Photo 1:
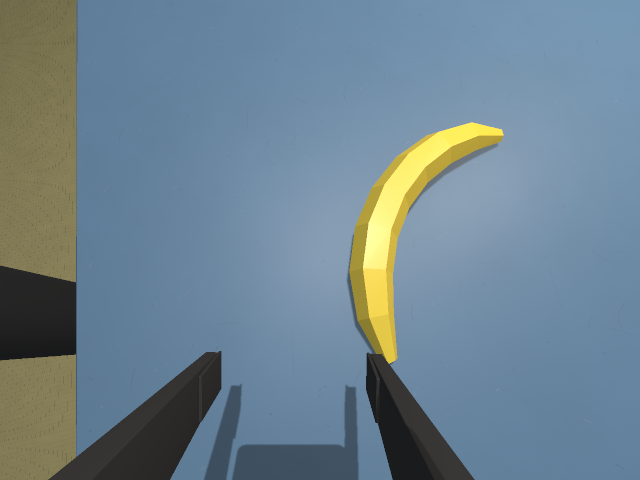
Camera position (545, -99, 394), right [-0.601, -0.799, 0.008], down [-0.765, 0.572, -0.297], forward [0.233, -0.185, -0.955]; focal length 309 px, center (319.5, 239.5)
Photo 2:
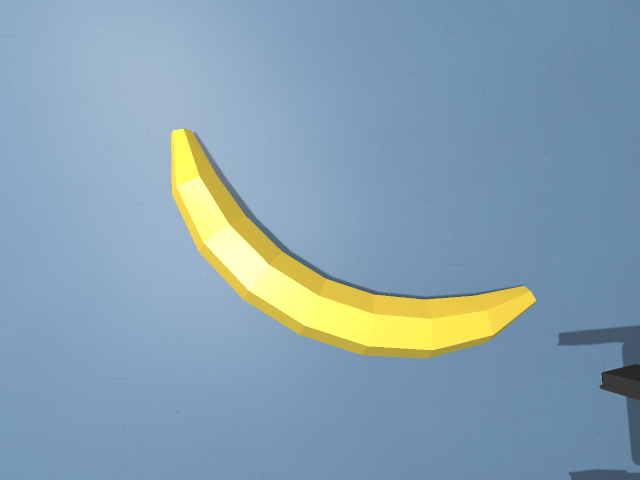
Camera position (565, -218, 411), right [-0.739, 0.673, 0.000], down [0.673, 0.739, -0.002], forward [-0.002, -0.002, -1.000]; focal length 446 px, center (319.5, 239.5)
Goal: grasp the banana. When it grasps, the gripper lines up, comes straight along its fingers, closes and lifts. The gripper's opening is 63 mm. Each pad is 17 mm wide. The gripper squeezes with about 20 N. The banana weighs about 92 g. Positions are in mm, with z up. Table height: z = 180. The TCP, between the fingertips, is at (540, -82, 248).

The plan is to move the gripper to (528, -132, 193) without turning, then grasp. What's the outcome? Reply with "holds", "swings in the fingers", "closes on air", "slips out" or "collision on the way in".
slips out

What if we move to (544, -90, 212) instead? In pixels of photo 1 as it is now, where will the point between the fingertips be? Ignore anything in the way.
(305, 347)

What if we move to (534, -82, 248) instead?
(301, 381)

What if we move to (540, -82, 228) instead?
(297, 366)

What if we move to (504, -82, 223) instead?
(340, 428)

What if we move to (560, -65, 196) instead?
(256, 351)

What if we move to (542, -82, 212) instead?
(295, 359)

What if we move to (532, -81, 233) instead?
(303, 382)

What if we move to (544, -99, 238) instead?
(317, 337)
